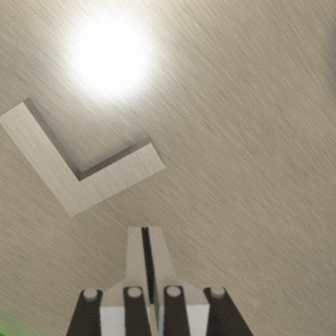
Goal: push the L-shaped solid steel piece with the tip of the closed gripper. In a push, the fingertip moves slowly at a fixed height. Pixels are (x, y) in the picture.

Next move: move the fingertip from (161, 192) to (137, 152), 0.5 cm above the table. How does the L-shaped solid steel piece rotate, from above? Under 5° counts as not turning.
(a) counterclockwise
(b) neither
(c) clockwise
a
